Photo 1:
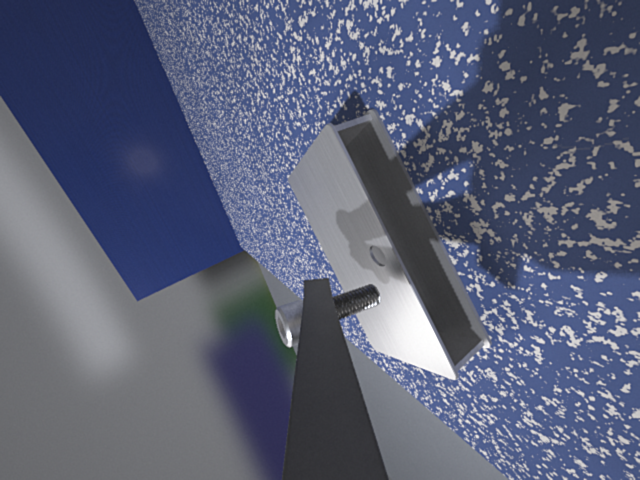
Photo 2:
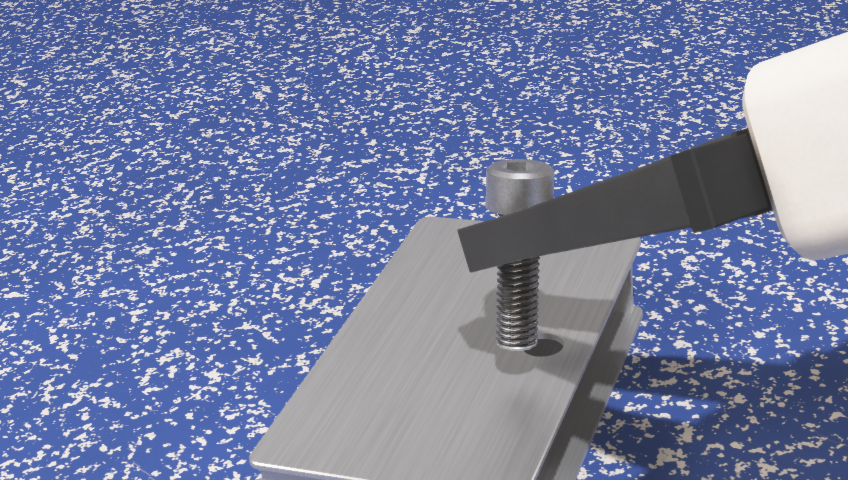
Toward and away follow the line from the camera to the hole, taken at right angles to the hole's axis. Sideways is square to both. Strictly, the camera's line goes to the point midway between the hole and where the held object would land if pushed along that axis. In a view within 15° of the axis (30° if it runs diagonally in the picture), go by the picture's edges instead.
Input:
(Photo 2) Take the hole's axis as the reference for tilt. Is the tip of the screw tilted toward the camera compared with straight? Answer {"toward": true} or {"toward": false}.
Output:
{"toward": true}

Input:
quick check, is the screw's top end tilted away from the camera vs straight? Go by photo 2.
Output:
yes

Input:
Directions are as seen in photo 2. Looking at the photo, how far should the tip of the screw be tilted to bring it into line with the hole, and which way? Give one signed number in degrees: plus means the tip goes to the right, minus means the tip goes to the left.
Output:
4.9°

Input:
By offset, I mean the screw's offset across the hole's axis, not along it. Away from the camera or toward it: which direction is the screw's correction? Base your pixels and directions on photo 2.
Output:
Away from the camera.

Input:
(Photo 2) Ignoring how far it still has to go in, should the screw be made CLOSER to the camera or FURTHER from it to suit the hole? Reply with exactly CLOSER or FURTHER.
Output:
FURTHER

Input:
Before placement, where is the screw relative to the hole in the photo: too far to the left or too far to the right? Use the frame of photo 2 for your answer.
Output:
It's too far to the left.
